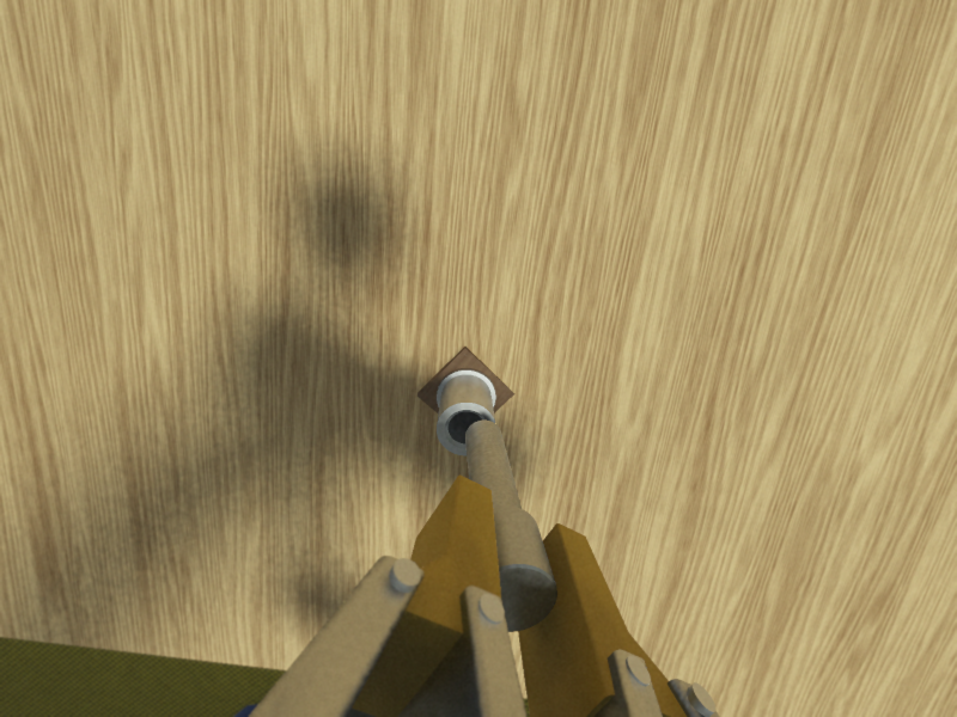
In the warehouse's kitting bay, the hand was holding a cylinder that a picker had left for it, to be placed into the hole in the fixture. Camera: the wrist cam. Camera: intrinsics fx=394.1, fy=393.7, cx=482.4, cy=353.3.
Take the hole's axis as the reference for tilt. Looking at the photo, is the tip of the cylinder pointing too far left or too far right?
It's pointing too far left.
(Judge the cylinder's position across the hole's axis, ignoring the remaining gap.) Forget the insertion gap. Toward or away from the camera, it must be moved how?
Away from the camera
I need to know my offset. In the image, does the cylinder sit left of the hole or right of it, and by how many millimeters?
Right of it, 6.5 mm
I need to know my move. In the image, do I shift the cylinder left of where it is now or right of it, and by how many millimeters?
Left of it, 6.5 mm
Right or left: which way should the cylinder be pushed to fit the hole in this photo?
It should be pushed to the left.
